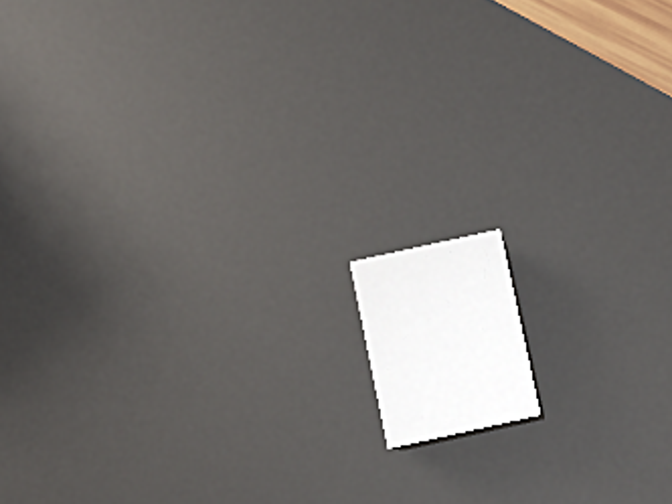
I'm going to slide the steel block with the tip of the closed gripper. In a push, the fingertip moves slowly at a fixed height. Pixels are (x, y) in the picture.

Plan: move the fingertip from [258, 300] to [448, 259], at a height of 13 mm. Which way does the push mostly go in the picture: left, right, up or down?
right

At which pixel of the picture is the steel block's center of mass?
[450, 343]

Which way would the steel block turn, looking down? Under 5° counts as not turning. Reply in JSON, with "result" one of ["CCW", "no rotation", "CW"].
{"result": "CW"}
